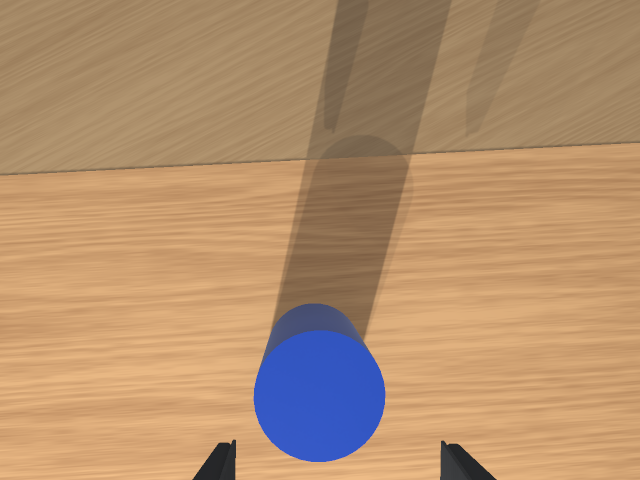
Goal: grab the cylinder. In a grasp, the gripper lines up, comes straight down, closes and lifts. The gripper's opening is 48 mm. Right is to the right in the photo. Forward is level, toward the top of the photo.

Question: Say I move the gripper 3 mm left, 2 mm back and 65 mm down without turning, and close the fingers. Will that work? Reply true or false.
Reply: true
